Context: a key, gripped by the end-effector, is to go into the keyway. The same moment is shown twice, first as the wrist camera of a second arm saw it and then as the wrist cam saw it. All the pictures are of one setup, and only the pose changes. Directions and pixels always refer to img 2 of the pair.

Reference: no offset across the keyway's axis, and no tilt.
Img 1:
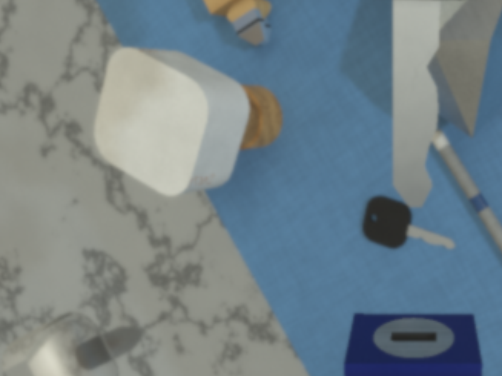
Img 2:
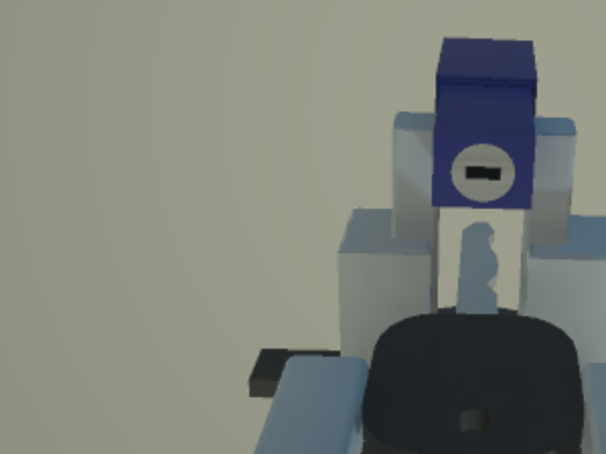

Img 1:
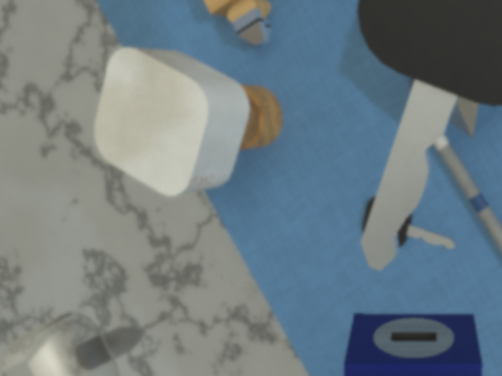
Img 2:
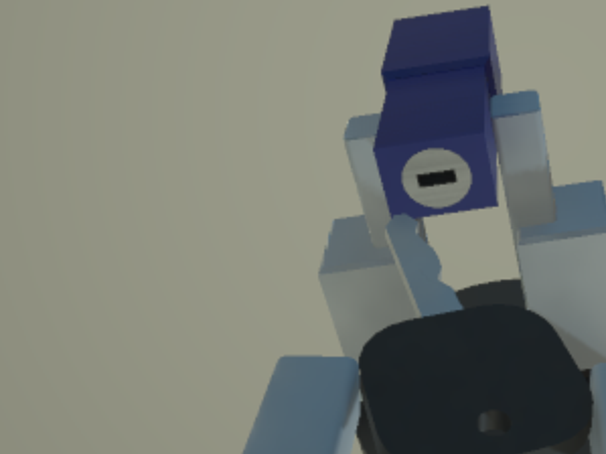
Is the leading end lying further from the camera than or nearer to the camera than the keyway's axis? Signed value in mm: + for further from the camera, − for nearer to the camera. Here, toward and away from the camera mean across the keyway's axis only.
1.6
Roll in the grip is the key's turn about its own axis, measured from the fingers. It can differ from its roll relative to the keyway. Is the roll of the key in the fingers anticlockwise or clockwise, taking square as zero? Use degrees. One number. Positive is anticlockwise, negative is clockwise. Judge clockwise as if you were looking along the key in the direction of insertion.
0
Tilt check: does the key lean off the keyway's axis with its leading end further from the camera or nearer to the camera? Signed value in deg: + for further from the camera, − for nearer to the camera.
4
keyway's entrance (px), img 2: (436, 178)
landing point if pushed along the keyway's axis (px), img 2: (405, 182)
